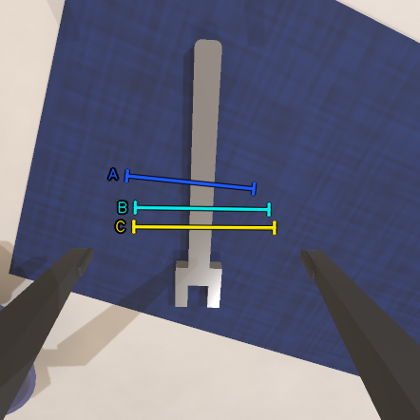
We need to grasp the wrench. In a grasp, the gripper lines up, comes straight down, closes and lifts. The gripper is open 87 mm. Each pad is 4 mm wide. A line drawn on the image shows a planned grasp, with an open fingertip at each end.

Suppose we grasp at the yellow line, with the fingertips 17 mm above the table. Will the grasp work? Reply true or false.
false
